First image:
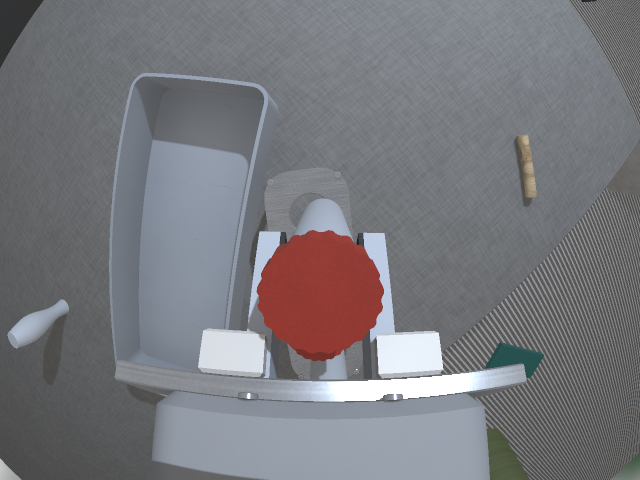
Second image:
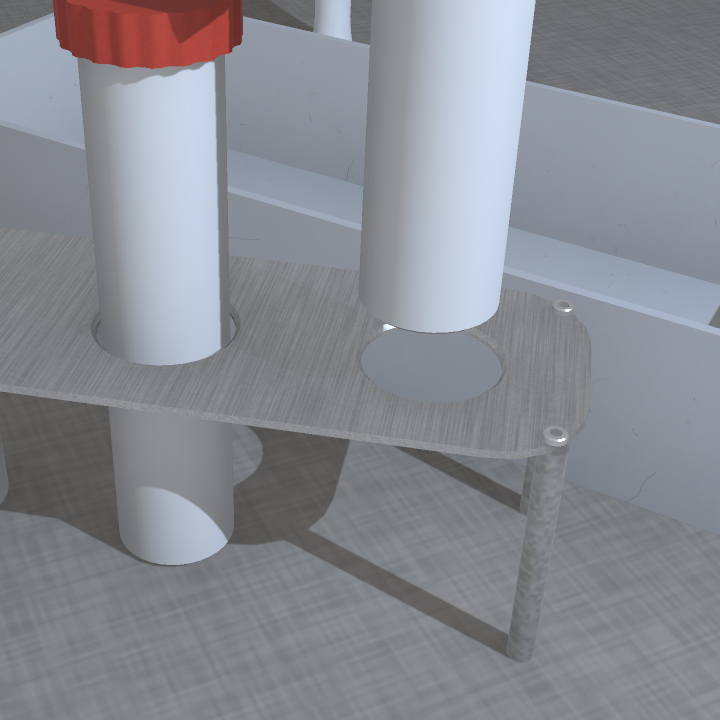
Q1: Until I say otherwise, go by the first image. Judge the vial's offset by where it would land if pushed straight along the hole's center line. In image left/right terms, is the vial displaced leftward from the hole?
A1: No

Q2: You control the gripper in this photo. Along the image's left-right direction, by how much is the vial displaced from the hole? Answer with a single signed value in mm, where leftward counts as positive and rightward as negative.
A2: -7.4 mm
